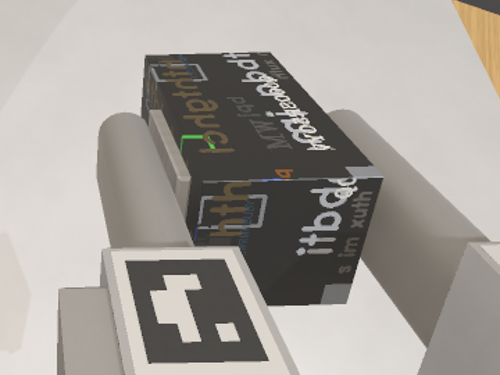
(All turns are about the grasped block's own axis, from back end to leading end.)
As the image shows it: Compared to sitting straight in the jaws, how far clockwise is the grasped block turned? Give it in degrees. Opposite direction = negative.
-1
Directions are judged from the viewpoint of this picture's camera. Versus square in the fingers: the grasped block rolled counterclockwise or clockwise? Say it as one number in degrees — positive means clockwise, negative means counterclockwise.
-1
